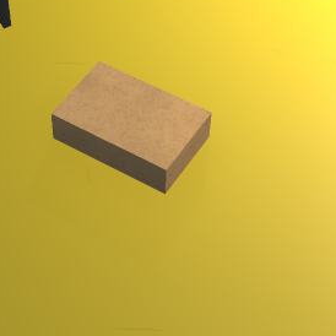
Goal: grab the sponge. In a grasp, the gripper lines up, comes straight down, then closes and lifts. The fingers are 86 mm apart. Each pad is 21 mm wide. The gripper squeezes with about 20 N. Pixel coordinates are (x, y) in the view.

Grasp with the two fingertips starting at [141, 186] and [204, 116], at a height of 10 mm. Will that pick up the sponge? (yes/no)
yes
